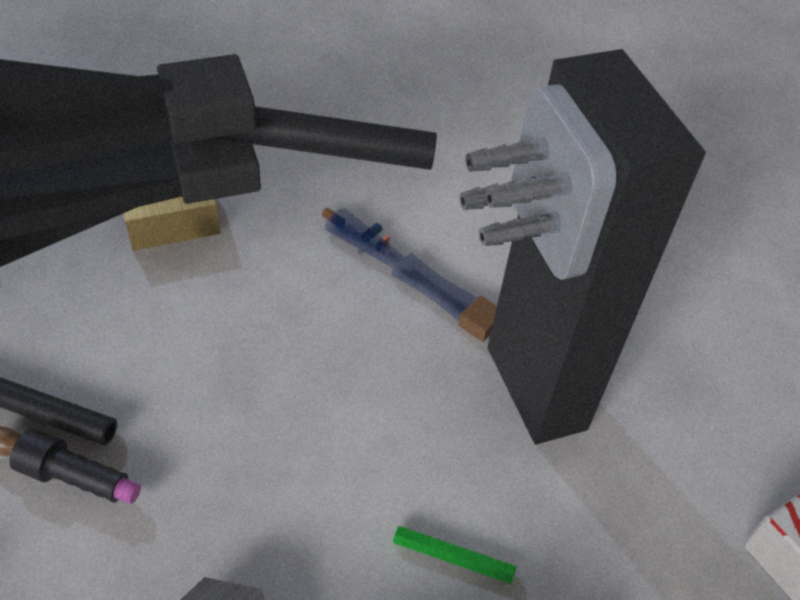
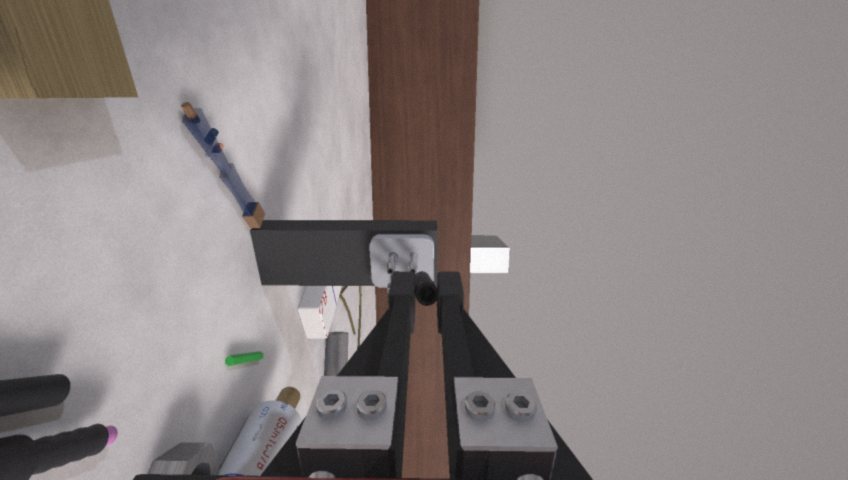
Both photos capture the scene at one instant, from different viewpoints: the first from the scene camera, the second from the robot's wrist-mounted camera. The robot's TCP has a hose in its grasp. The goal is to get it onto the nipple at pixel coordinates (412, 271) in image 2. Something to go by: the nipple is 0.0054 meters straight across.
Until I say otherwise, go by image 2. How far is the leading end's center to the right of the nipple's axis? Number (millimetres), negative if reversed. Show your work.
Leading end at [421, 279], nipple at [412, 271]
Gap along the axis ≈ 8.8 mm
Pushed straight on, it lands at [422, 271]
Its miss has a component of 9.4 px right
Scale that way ≈ 1.87 px/mm
Offset = 9.4 / 1.87 = 5.0 mm
So: 5.0

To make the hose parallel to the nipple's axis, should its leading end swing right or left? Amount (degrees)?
1° right

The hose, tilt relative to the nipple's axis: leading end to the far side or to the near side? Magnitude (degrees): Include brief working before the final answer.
If it were straight, the hose would be seen about 30° from end-on
It's seen about 6° from end-on
Its tail end leans 30 - 6 = 24° to the near side, so its leading end points to the far side
So: 24° to the far side
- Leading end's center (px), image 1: [434, 151]
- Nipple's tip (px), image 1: [469, 162]
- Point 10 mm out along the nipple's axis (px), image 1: [427, 170]
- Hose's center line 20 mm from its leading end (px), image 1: [344, 138]
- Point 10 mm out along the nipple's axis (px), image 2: [412, 280]
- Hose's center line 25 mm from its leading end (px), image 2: [423, 284]
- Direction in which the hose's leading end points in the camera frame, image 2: [-0.03, 0.01, 1.00]
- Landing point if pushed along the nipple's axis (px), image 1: [471, 144]

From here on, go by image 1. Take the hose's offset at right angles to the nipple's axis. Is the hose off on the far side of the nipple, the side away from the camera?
No

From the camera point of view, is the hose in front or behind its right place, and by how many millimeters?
In front, 3.3 mm
